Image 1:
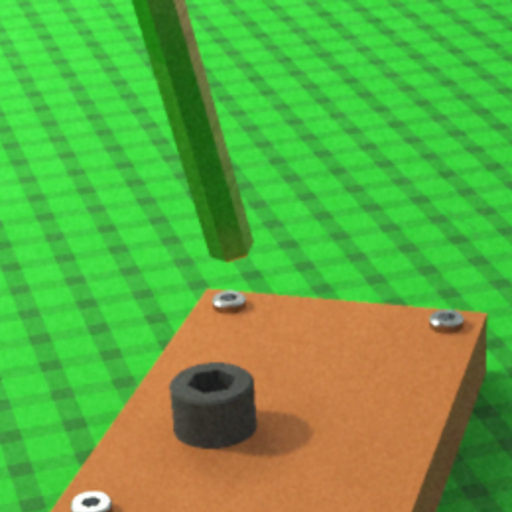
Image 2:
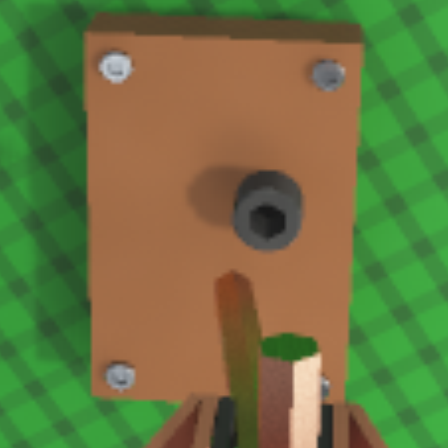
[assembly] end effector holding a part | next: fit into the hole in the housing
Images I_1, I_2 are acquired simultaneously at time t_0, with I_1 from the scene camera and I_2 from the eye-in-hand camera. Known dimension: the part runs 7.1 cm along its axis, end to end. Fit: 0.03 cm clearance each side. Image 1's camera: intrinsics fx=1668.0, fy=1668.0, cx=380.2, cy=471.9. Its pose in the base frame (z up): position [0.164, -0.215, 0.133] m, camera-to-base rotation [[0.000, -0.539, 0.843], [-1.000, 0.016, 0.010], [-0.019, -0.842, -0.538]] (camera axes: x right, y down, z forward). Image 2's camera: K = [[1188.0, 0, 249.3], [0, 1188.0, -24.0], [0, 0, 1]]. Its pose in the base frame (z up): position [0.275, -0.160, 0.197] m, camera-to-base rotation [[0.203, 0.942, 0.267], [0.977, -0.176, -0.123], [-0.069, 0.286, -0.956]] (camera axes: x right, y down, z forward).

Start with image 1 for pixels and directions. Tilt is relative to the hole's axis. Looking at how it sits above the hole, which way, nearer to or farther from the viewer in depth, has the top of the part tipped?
Toward the viewer

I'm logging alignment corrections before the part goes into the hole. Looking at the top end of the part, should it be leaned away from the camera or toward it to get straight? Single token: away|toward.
away

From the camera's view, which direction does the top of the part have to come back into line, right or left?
Right

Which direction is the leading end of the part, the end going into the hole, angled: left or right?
right

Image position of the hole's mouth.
(211, 381)

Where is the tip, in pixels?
(232, 251)

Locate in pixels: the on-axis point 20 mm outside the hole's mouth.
(200, 250)

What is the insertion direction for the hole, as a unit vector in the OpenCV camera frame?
[0.02, 0.84, 0.54]

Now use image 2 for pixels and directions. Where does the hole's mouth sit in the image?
(266, 221)

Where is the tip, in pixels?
(232, 288)

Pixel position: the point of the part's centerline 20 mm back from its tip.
(242, 349)

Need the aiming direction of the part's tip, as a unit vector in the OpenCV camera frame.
[-0.09, -0.15, 0.98]

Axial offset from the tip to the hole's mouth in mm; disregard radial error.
19.7 mm

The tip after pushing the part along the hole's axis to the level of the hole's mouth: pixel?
(242, 225)

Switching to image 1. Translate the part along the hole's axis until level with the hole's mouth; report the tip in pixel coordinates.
(242, 380)
